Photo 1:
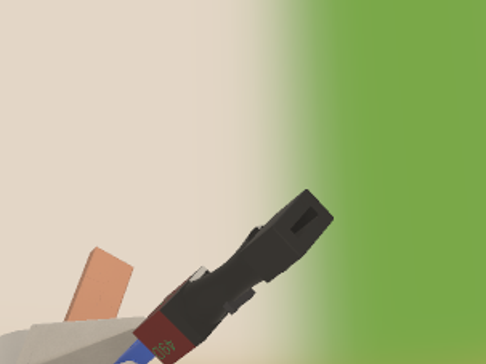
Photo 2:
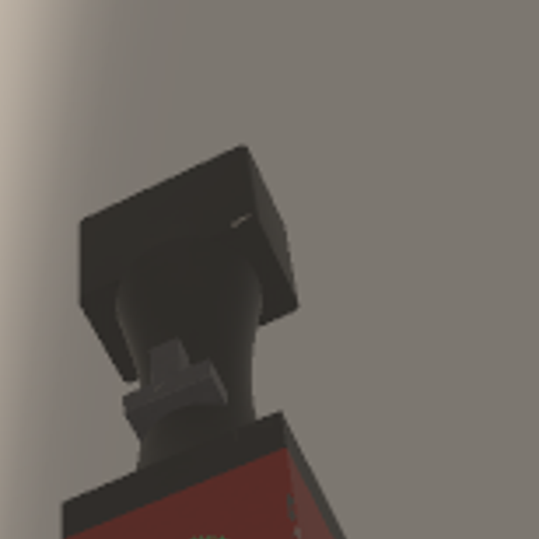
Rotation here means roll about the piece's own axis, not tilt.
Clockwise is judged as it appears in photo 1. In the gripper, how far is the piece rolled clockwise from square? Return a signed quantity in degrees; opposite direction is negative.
21
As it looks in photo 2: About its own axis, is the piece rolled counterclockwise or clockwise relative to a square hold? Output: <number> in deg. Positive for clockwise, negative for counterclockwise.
-21
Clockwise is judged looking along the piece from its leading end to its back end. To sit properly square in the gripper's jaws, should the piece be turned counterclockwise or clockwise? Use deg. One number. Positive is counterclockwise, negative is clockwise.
21
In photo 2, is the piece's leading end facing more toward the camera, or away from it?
away
